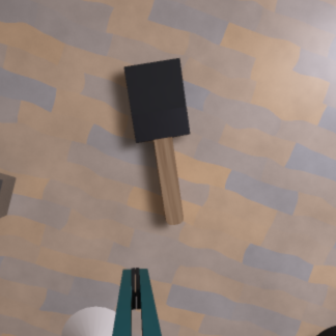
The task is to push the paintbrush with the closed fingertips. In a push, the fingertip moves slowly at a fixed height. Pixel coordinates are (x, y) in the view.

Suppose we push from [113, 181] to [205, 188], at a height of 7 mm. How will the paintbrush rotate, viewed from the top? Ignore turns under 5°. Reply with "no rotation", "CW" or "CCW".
CCW

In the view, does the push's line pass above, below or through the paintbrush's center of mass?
Below it

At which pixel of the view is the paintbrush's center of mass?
[161, 130]

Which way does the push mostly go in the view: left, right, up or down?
right
